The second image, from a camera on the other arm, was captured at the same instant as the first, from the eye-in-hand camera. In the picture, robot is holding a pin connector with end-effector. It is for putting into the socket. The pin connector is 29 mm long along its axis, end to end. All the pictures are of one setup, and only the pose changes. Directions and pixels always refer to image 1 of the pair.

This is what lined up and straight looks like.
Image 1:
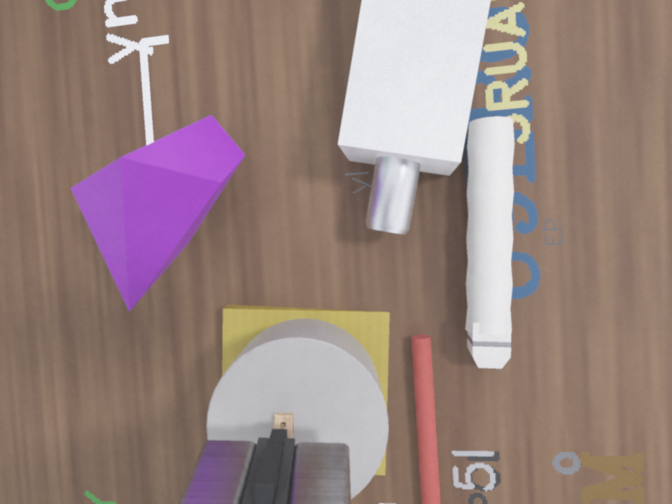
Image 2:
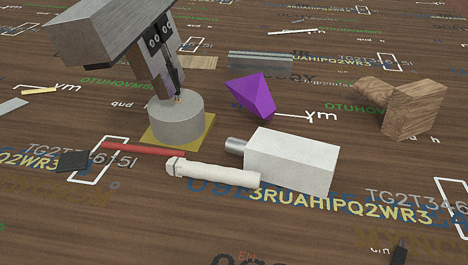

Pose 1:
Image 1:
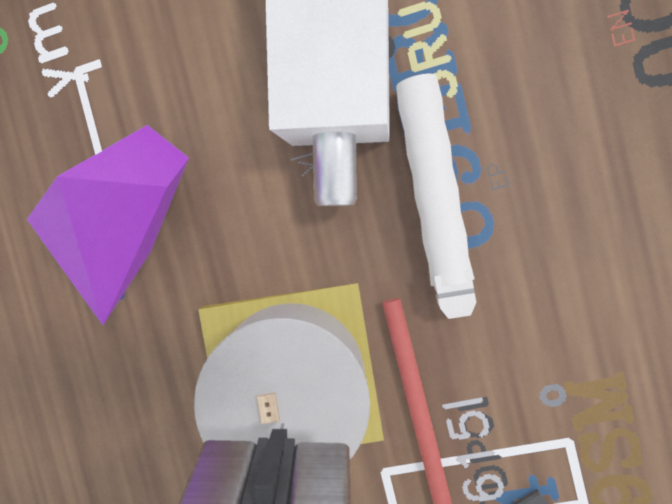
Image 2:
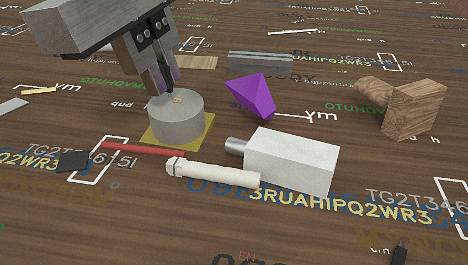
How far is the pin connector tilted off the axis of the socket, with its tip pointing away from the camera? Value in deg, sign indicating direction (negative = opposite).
-1

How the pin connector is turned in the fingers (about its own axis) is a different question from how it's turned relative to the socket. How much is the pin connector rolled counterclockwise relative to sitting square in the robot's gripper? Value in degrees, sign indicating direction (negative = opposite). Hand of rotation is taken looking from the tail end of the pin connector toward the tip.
0
